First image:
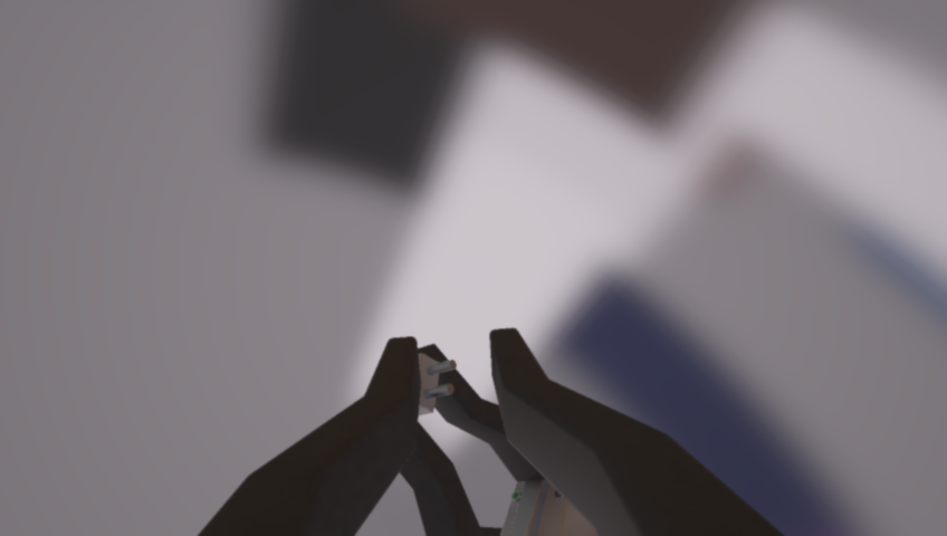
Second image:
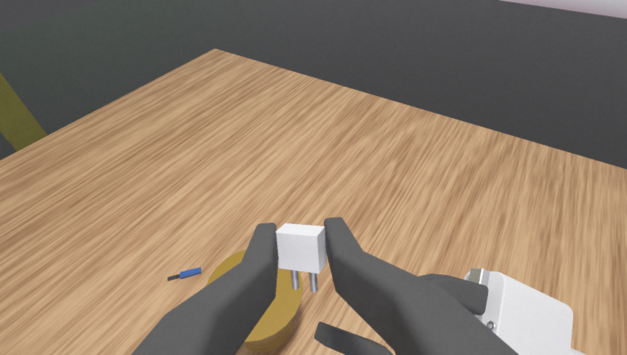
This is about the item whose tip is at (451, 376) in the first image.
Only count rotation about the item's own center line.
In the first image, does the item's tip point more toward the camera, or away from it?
Toward

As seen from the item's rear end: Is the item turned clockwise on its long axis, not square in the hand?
Yes

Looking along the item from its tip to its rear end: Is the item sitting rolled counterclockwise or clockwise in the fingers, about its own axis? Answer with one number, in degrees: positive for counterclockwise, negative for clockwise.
+24
